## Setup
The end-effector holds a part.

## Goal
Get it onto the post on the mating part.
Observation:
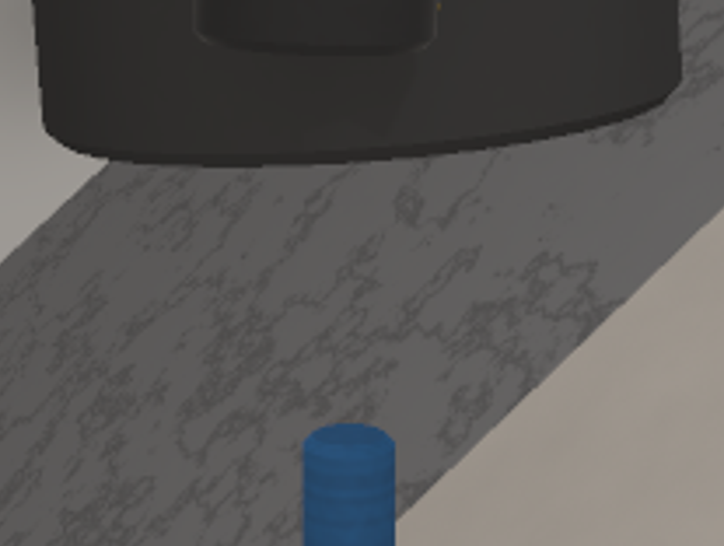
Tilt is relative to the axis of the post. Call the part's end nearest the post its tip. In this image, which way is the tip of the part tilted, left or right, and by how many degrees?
Right, 4 degrees

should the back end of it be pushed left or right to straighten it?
right

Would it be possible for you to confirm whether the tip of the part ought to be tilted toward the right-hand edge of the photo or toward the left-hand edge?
It ought to be tilted toward the left-hand edge.

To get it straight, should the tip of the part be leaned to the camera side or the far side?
Lean it 2° to the camera side.

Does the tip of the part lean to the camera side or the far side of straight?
It leans to the far side, by 2°.

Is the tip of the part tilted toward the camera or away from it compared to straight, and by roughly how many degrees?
Away from the camera, 2°

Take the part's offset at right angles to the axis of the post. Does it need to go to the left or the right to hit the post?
left

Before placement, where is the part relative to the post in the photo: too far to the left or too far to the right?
It's too far to the right.

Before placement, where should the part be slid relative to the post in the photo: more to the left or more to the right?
It should be slid more to the left.

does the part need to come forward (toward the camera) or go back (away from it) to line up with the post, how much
back, 1.9 mm
